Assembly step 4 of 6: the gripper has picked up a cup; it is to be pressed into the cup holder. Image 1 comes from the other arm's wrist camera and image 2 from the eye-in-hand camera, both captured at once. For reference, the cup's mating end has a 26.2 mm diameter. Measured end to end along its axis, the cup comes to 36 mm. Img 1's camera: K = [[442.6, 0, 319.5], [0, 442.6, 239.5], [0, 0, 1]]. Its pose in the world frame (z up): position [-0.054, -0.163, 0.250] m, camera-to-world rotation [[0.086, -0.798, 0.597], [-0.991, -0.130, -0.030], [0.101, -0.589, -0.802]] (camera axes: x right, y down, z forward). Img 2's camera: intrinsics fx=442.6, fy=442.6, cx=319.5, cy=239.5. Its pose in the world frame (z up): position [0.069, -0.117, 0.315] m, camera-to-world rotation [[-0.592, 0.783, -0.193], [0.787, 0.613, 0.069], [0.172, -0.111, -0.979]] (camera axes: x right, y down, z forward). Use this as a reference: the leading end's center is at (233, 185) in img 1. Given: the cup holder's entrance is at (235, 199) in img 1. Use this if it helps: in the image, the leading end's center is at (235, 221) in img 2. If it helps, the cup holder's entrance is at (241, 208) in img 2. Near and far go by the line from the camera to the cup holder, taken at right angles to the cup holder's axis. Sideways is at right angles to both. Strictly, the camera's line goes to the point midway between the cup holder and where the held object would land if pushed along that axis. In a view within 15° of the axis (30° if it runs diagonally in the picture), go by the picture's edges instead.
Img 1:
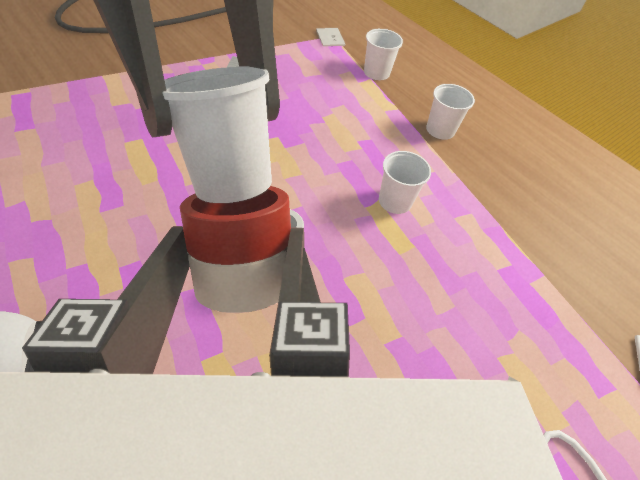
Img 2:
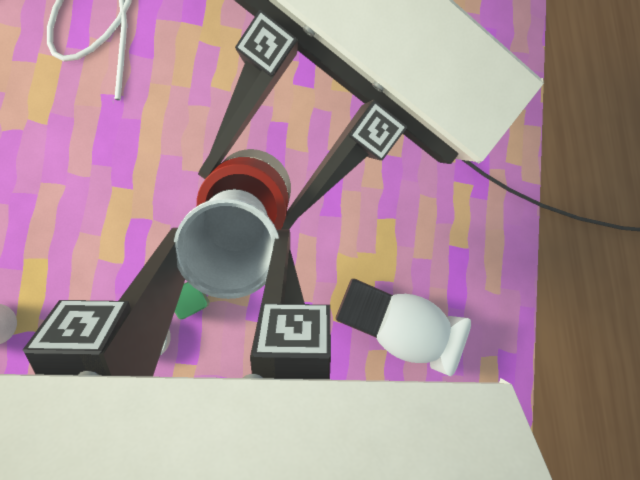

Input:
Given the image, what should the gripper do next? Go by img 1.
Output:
Swing the cup's back end 4° to the right and 6° further from the camera, pivoting on its leading end. Move the cup 4.7 mm nearer to the camera. Then slide it straight in.
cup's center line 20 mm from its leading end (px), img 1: (222, 128)
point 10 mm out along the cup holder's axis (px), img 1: (231, 171)
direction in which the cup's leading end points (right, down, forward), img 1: [0.09, 0.85, 0.52]
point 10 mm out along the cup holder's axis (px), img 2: (236, 216)
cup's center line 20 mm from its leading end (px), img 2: (231, 236)
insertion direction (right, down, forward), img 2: [0.00, -0.37, 0.93]
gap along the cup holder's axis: 3.5 mm
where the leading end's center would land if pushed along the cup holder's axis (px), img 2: (236, 218)
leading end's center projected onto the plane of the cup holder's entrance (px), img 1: (235, 195)
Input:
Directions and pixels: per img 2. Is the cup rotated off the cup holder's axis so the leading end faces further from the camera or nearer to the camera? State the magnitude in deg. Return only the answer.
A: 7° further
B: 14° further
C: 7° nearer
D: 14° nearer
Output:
A
